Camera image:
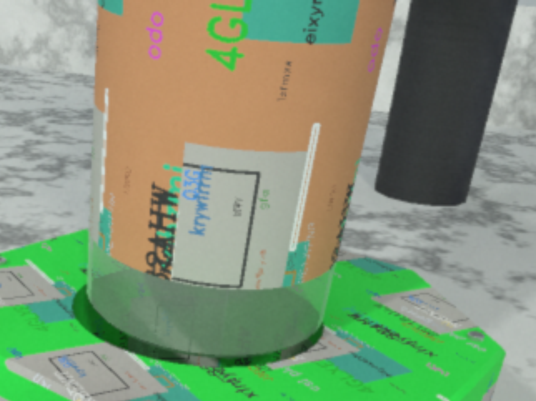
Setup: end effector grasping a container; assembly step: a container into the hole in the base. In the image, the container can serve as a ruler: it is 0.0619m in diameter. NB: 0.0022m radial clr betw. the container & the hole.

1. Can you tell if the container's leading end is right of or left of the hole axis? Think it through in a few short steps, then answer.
Bottom at [204, 299], hole at [197, 309]
Gap along the axis ≈ 2.8 mm
Pushed straight in, it lands at [203, 309]
Its miss has a component of 5.7 px right
Scale that way ≈ 3.79 px/mm
Offset = 5.7 / 3.79 = 1.5 mm
So: Right

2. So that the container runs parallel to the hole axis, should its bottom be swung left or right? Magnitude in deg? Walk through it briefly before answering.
Bottom at [204, 299]
50 mm back along its center line: [230, 103]
If it were straight, that would be at [226, 99]
The difference has a component of 4.3 px right
At about 4.37 px/mm, that's 4.3 / 4.37 = 1.0 mm
Its top leans asin(1.0 / 50) = 1° that way, so its bottom points left
So: Right, 1°

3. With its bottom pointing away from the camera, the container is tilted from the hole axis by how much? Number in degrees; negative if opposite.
+5
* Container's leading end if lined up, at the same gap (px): [198, 299]
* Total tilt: 5°
